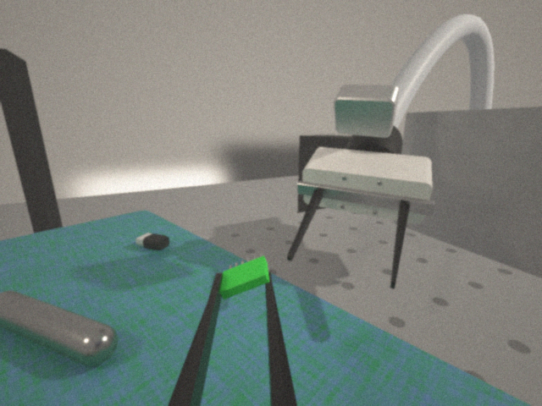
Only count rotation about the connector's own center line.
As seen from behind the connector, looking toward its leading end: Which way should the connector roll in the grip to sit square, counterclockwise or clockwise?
clockwise
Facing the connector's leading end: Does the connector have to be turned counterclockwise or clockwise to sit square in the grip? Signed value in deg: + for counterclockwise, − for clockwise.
21
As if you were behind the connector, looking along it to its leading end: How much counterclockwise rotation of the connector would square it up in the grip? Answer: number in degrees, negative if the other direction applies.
-21
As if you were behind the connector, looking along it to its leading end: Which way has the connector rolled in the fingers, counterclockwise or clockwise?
counterclockwise
